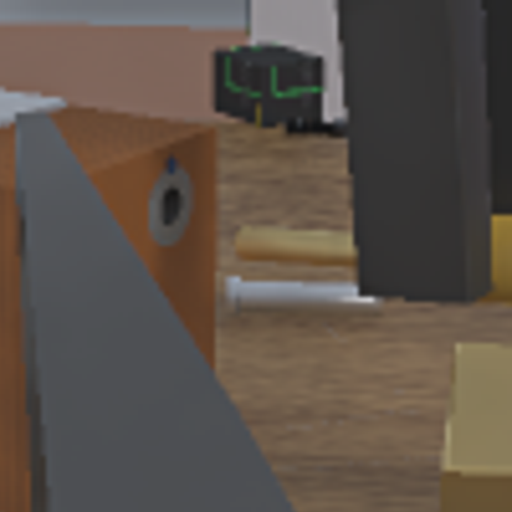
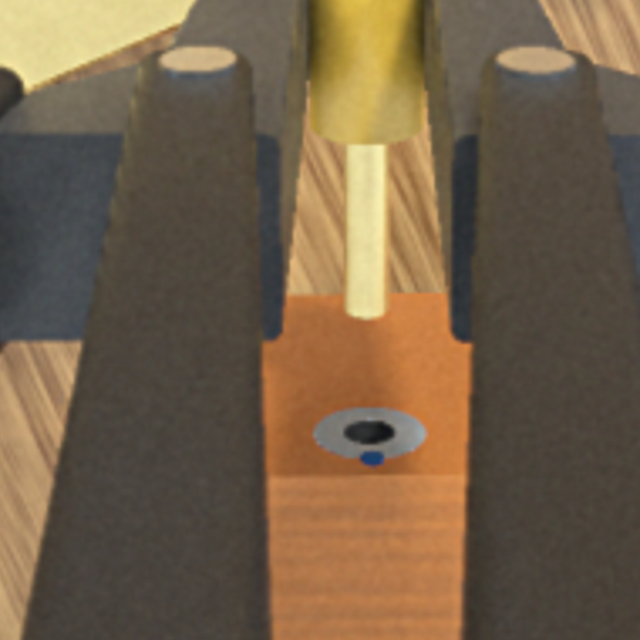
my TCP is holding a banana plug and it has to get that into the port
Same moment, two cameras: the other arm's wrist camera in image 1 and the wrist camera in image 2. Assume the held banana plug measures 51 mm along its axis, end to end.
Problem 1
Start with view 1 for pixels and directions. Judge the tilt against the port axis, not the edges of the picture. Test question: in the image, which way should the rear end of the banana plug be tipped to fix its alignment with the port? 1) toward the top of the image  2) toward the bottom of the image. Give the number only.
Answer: 2
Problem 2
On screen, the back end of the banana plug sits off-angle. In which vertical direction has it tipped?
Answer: Up
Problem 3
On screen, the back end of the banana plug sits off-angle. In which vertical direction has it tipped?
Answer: Up
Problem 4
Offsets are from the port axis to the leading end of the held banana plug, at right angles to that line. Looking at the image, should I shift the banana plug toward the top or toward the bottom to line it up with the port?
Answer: Shift it toward the top of the image.
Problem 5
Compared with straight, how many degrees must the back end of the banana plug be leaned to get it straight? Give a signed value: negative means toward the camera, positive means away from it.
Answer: +2°
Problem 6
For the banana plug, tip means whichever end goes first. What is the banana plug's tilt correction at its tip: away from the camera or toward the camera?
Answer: The tip needs 2° toward the camera.
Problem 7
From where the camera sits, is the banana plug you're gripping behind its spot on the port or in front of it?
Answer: Behind
